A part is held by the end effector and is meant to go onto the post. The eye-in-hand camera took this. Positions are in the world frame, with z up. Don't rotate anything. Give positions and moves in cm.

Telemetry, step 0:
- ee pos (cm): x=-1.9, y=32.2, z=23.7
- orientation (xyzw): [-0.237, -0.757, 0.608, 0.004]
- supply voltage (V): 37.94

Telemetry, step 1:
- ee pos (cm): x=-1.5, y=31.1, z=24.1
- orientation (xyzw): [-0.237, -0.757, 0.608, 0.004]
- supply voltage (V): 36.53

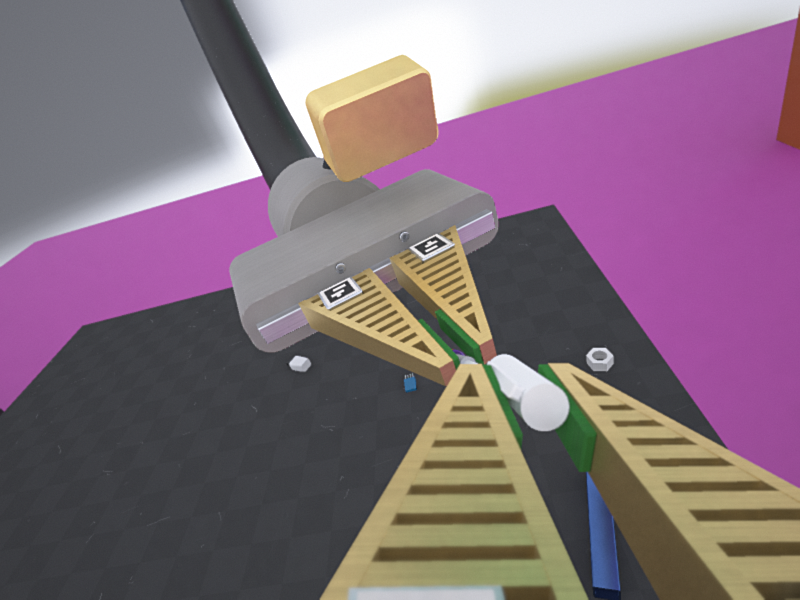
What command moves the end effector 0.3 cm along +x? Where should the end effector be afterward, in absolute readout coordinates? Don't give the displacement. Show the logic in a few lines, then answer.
Now at x=-1.5, y=31.1, z=24.1
Move by x=0.3, y=0.0, z=0.0
x: -1.5 + 0.3 = -1.2
y: 31.1 + 0.0 = 31.1
z: 24.1 + 0.0 = 24.1
Final answer: x=-1.2, y=31.1, z=24.1
